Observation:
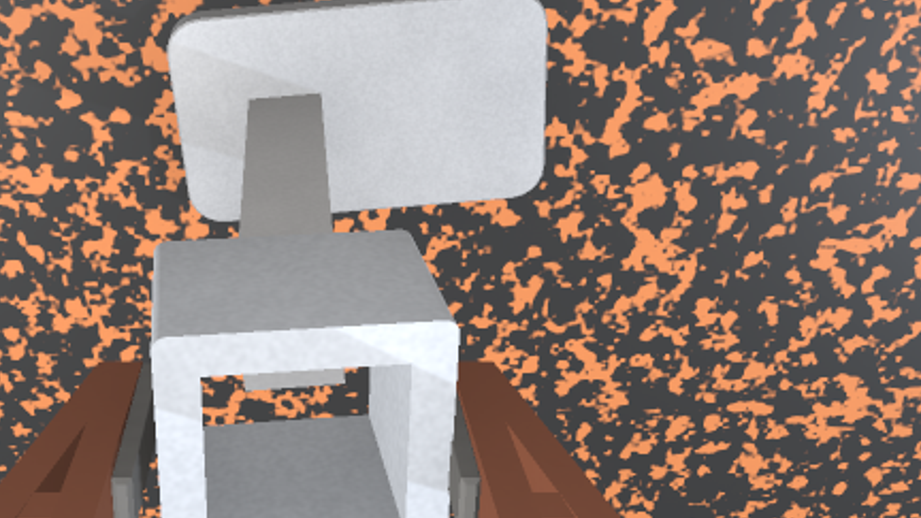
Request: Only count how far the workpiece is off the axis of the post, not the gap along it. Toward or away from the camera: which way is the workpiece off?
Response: Toward the camera
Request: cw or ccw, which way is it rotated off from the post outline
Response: cw
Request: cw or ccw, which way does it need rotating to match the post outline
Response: ccw
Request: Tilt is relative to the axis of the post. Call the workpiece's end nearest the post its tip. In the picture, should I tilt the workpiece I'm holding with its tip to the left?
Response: No
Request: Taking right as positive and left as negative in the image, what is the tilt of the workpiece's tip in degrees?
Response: -6°
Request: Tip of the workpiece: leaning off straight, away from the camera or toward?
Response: Away
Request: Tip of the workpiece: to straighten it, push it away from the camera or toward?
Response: Toward
